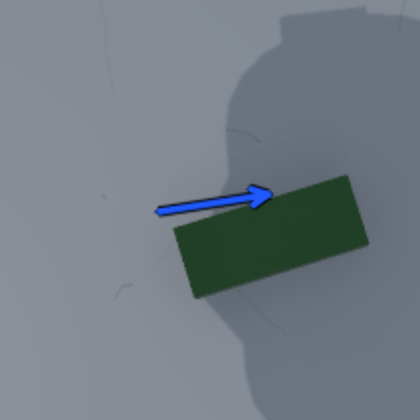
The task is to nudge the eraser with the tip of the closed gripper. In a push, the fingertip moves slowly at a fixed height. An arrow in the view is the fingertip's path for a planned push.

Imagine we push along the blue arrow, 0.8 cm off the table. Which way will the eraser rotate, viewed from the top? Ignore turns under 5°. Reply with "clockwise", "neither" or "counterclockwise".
neither
